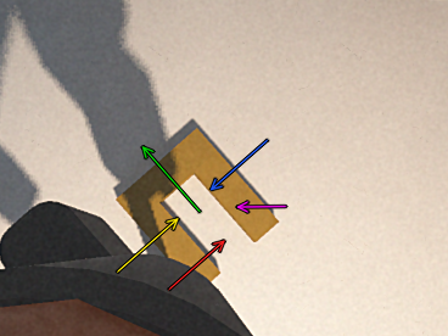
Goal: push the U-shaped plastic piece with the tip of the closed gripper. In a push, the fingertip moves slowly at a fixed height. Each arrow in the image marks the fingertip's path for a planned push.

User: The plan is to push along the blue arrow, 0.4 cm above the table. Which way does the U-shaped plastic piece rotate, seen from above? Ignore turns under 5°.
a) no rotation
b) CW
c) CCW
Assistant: a
